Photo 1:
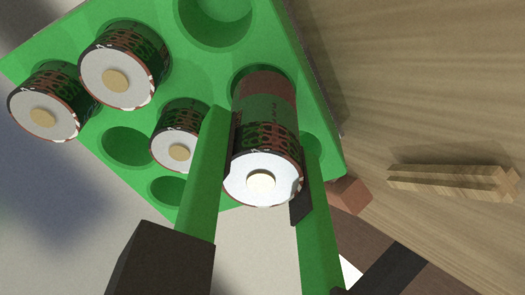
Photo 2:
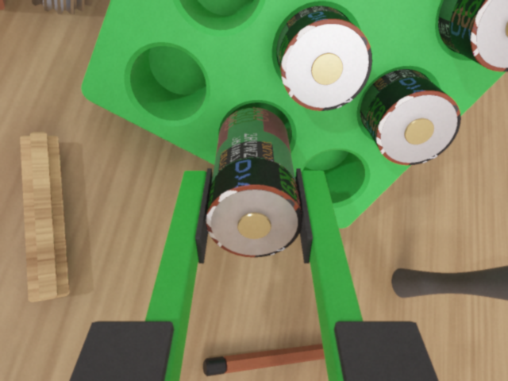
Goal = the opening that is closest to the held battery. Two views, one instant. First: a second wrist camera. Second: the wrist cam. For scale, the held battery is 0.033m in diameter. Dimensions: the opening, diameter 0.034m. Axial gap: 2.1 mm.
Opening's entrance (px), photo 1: x=261, y=94
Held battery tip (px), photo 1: x=264, y=98
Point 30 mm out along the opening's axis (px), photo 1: x=259, y=129
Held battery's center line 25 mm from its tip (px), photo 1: x=263, y=126
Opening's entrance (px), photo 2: x=257, y=137
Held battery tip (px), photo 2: x=253, y=139
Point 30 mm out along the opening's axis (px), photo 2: x=257, y=170
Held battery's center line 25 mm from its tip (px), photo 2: x=253, y=167
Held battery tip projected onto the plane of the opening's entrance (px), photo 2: x=253, y=137
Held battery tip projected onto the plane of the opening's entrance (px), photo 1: x=264, y=96
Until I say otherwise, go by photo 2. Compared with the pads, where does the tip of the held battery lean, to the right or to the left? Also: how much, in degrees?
0°
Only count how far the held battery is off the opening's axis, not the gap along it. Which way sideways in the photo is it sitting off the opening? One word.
left
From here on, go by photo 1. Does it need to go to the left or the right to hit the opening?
left
